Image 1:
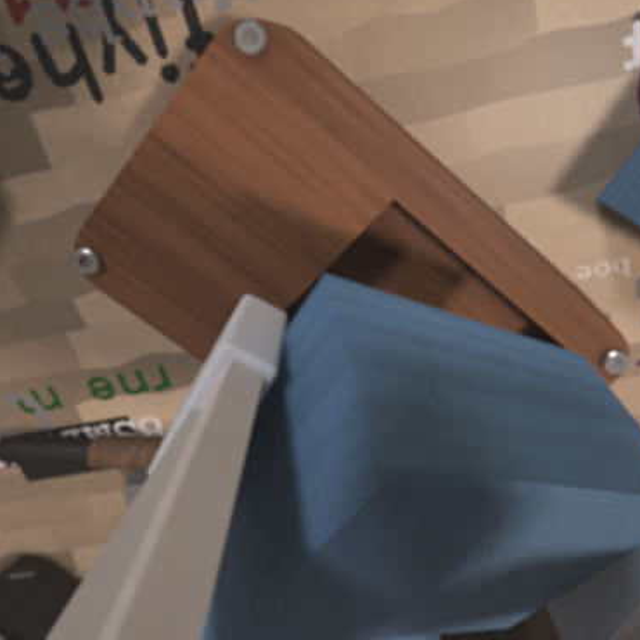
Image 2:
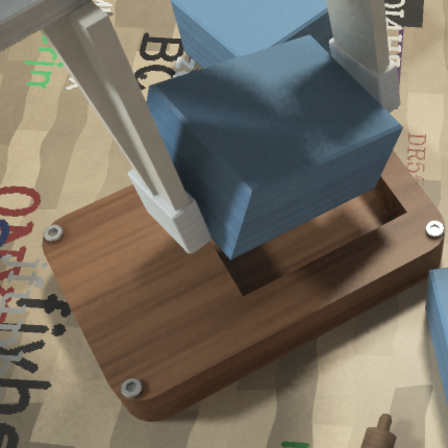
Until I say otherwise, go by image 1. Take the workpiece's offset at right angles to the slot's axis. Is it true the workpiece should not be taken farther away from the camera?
No
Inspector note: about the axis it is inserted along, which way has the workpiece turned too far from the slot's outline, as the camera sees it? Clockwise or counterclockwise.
counterclockwise
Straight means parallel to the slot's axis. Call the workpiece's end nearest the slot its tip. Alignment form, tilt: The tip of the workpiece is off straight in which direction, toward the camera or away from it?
The tip is off straight by 17° toward the camera.
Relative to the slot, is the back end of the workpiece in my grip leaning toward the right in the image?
Yes
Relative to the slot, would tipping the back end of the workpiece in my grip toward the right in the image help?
No
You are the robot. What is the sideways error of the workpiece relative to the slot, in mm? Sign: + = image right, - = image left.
-5.8 mm
